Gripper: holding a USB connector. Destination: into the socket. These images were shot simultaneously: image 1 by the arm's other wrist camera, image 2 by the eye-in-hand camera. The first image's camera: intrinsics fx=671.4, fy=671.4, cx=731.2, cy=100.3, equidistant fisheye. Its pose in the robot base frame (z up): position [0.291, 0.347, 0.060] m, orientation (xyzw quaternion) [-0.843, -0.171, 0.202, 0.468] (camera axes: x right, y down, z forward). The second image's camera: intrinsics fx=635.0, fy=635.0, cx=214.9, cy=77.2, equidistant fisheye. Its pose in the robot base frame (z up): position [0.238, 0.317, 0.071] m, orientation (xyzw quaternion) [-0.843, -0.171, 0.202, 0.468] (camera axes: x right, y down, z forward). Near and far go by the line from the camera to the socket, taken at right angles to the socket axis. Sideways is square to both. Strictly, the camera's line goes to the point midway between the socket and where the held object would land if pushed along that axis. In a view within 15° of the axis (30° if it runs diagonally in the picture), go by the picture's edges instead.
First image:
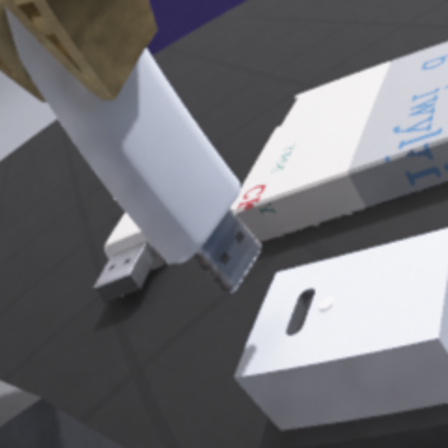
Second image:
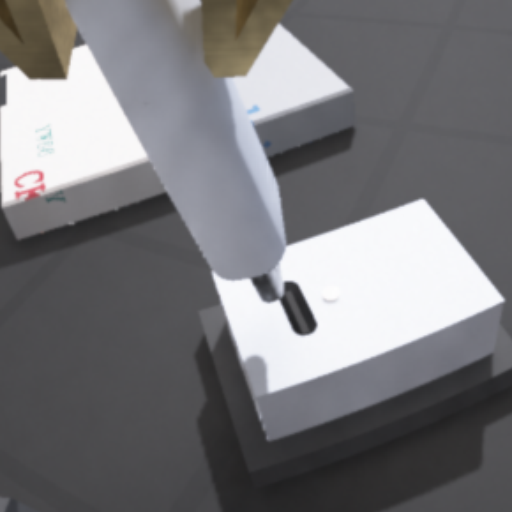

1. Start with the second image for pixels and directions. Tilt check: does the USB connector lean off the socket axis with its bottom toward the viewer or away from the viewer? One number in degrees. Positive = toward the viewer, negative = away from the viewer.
-2
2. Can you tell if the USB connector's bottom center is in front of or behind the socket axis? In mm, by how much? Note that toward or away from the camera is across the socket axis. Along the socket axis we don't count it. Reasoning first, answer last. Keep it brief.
The second image: bottom at [269, 272], socket at [296, 307]
The first image: bottom at [244, 270], socket at [300, 311]
Let g be the gap along the axis, d the offset away from the second image's camera, and s the offset to the right in the second image
s ≈ -2.1 mm
In the second image it looks 4.0 mm out along the axis: 0.64 g + 0.77 d + 0.02 s = 4.0
In the first image it looks -2.9 mm across the axis (right is positive): 0.77 d + 0.64 s = -2.9
Solving: g = 8.7 mm, d = -2.0 mm
So: In front, 2.0 mm
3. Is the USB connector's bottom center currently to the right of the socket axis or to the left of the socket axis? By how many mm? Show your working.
Bottom at [269, 272], socket at [296, 307]
Gap along the axis ≈ 8.8 mm
Pushed straight in, it lands at [279, 324]
Its miss has a component of 19.0 px to the left
Scale that way ≈ 9.03 px/mm
Offset = 19.0 / 9.03 = 2.1 mm
So: Left, 2.1 mm
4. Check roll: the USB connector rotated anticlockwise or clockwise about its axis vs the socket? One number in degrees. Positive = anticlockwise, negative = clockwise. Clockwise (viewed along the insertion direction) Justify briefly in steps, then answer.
Across its bottom, its midline runs from [257, 275] to [281, 268]
Matched to the socket, that would run from [258, 277] to [281, 266]
So it's rolled about 13° clockwise
So: -13
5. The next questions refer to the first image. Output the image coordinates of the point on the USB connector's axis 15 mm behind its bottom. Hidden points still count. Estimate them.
[164, 171]
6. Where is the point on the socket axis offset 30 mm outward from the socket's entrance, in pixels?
[174, 99]
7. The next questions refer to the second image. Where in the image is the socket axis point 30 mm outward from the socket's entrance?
[258, 76]
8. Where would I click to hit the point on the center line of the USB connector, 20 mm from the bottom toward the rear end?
[196, 122]
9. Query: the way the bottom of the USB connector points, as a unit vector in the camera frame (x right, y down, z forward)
[0.35, 0.79, 0.50]
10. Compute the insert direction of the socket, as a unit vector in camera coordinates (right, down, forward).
[0.18, 0.86, 0.48]
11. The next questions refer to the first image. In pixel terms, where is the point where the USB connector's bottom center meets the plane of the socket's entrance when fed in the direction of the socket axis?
[282, 323]
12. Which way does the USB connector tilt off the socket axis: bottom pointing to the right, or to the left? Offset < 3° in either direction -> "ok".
Right
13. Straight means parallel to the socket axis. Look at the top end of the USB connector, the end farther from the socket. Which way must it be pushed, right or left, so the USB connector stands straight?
Right
